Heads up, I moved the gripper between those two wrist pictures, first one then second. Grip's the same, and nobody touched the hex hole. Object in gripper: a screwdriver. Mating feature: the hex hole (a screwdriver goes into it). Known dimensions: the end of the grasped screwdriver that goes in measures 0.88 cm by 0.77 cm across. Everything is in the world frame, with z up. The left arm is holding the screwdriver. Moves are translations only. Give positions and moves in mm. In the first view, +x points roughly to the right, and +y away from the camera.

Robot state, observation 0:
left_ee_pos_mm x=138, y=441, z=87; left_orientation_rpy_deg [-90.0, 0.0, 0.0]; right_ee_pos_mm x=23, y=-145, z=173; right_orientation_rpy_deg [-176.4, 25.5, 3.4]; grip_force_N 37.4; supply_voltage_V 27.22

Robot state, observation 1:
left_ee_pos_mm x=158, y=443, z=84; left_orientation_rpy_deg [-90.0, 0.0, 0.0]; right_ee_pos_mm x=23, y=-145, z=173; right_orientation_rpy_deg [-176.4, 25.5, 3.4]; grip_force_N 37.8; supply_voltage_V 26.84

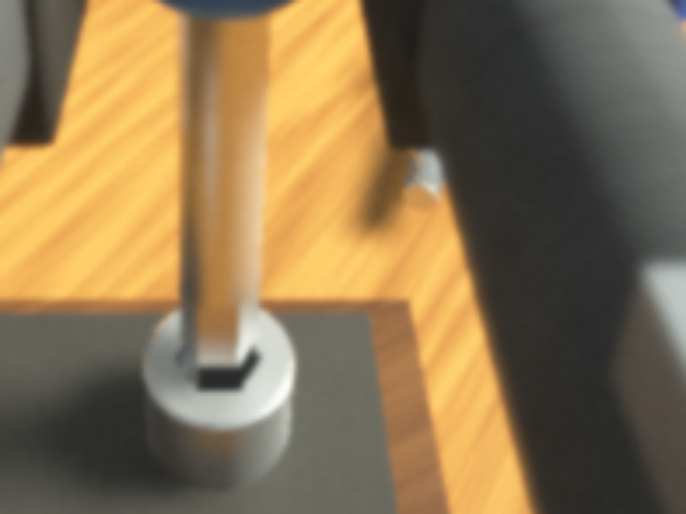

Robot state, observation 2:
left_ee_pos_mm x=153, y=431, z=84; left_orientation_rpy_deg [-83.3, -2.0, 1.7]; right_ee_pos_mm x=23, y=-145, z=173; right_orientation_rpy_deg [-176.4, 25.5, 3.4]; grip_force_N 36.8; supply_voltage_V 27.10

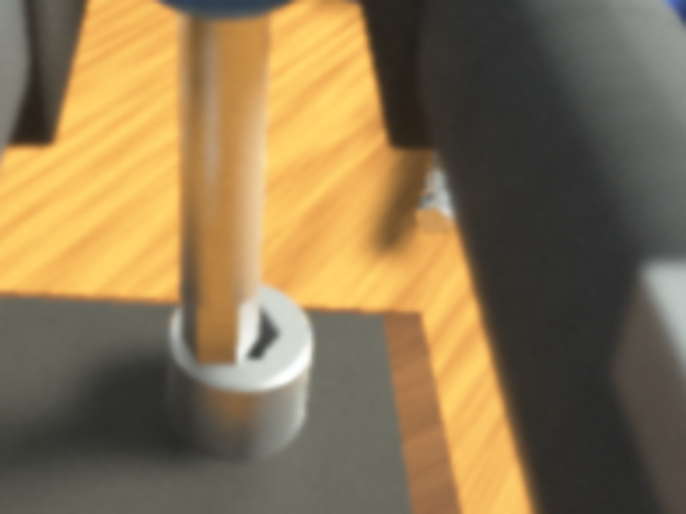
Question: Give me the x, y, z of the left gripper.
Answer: x=153, y=431, z=84
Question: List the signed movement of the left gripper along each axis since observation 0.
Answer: x=15, y=-10, z=-3
